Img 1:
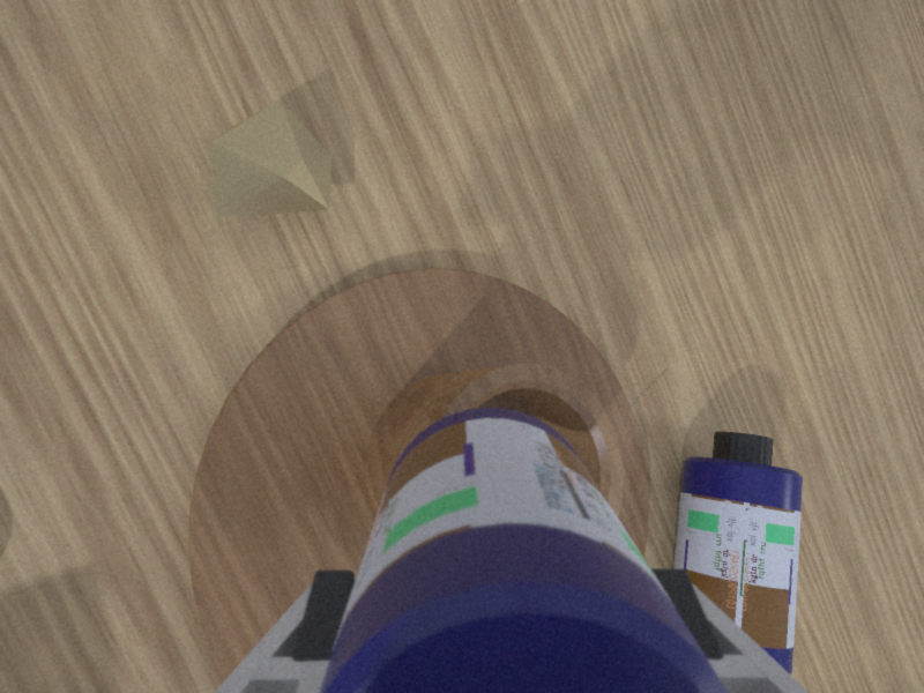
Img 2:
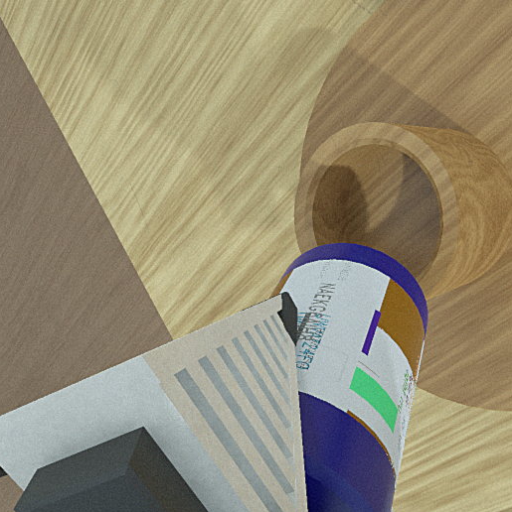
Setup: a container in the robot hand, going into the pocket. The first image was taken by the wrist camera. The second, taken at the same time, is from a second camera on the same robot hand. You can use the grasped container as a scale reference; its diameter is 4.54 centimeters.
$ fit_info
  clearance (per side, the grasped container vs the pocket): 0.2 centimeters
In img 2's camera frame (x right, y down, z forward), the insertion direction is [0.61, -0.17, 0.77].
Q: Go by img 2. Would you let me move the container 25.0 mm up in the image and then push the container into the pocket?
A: Not yet. Swing the container's rear end 26° up in the image and 13° farther from the camera, pivoting on its leading end. Then make that move, and push it straight in.
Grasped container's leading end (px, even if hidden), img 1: [488, 505]
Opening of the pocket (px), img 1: [532, 478]
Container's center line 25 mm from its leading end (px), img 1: [494, 558]
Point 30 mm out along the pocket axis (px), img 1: [602, 491]
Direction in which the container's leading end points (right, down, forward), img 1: [-0.01, -0.13, 0.99]
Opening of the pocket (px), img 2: [367, 220]
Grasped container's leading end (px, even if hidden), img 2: [352, 306]
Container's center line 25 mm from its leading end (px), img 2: [331, 358]
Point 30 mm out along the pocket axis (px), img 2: [312, 229]
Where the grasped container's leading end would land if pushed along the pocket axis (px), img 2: [388, 293]
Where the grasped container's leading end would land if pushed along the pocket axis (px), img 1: [448, 493]
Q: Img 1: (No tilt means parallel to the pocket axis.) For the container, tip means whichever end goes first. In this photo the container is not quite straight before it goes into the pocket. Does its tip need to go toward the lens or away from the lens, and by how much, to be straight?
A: Toward the lens, 21°
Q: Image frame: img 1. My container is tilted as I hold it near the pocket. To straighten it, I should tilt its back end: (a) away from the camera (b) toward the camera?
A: a
